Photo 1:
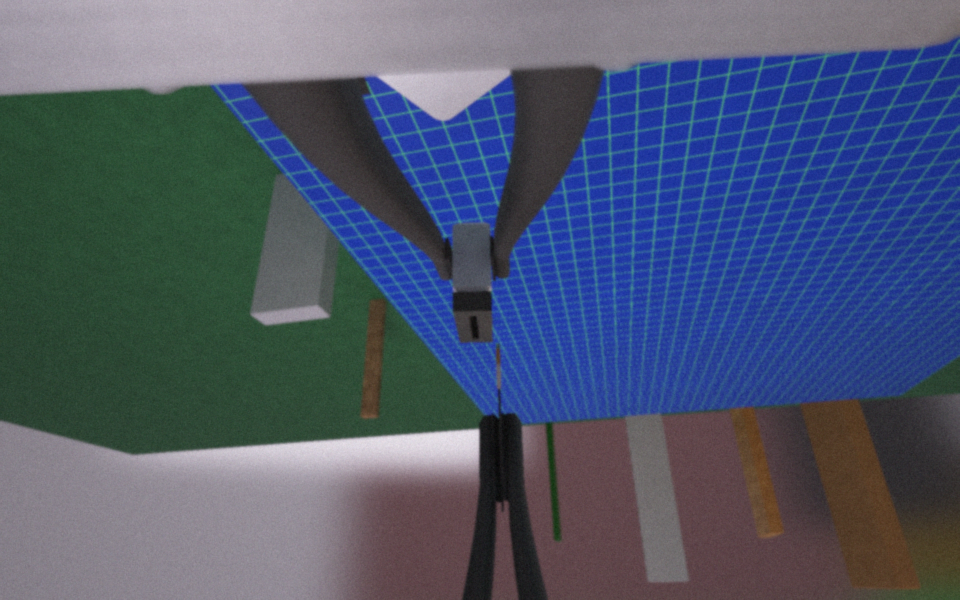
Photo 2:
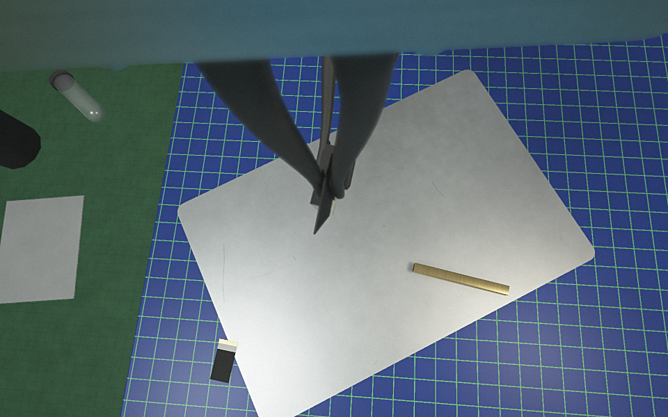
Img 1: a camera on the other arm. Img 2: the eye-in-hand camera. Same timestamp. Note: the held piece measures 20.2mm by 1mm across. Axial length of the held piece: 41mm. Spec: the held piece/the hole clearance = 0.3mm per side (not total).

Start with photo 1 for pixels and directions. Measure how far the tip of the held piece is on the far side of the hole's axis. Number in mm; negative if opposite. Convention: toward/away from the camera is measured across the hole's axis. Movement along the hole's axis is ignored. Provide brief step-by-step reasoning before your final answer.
Photo 1: tip at (498, 345), hole at (474, 328)
Photo 2: tip at (336, 189), hole at (327, 175)
Let g be the gap along the axis, d the offset away from photo 1's camera, and s the offset to the right in photo 1
s ≈ 6.1 mm
In photo 1 it looks 4.7 mm out along the axis: 0.96 g + 0.28 d - 0.01 s = 4.7
In photo 2 it looks -7.2 mm out along the axis: 0.23 g - 0.74 d - 0.63 s = -7.2
Solving: g = 3.3 mm, d = 5.6 mm
So: 5.6
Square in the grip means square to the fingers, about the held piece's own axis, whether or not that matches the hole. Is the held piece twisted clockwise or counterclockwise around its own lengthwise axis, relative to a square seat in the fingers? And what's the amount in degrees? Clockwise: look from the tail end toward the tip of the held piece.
Clockwise, 14°
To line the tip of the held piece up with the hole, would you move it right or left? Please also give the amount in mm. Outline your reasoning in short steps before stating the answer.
Tip at (498, 345), hole at (474, 328)
Gap along the axis ≈ 3.3 mm
Pushed straight in, it lands at (497, 333)
Its miss has a component of 23.0 px right
Scale that way ≈ 3.77 px/mm
Offset = 23.0 / 3.77 = 6.1 mm
So: Left, 6.1 mm
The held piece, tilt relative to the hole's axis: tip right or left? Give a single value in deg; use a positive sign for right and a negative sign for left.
-1
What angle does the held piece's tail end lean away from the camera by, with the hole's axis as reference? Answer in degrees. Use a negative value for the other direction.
18
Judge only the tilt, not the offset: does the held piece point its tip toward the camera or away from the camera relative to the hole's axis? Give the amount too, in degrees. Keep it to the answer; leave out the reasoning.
Toward, 18°
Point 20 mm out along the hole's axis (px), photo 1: (475, 405)
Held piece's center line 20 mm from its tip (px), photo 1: (500, 420)
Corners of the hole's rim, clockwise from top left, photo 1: (469, 316), (476, 316), (479, 338), (472, 339)
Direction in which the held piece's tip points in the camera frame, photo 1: [-0.03, -1.00, 0.01]
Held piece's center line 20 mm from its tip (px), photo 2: (329, 196)
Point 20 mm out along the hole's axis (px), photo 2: (322, 165)
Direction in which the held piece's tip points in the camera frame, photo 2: [0.15, -0.19, 0.97]
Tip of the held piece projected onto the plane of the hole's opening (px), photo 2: (337, 190)
